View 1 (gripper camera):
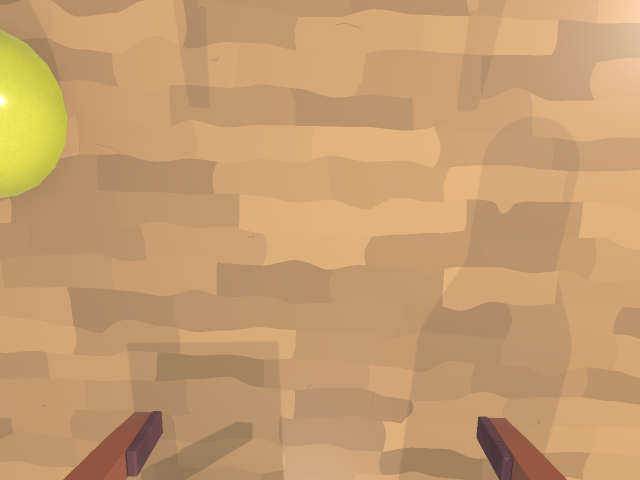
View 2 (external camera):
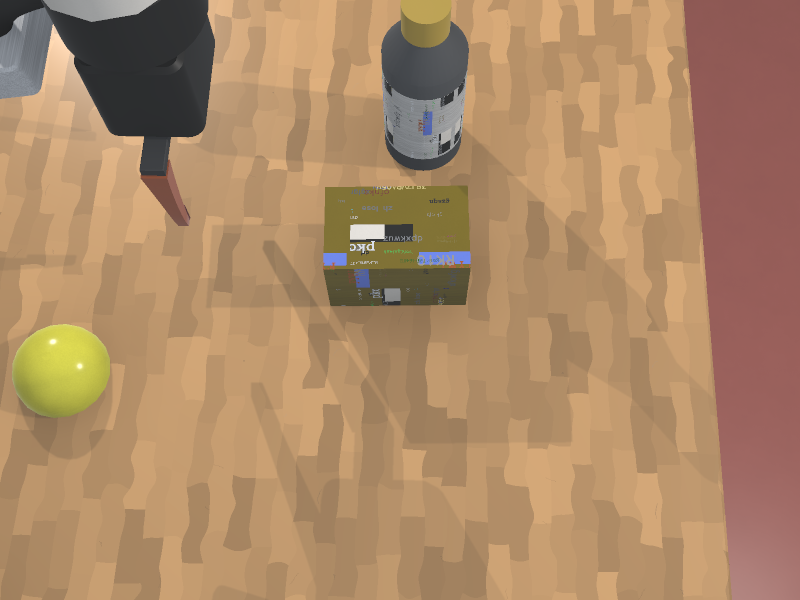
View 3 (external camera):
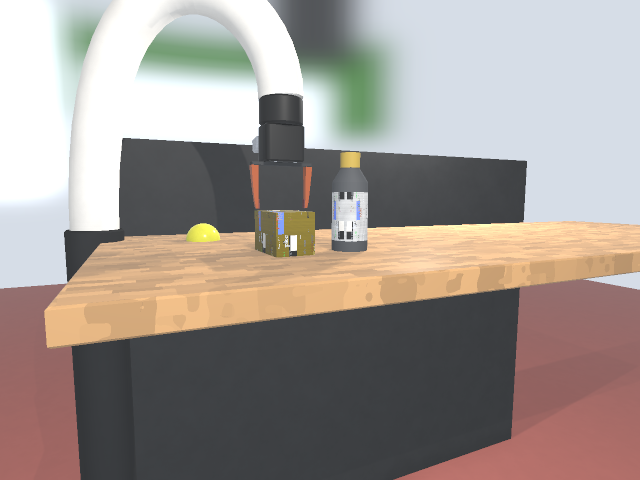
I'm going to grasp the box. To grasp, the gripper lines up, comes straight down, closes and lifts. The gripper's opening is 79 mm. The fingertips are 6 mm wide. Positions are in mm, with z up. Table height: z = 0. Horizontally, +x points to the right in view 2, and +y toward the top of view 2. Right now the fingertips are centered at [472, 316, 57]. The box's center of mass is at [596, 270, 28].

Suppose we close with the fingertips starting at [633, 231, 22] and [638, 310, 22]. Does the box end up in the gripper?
Yes
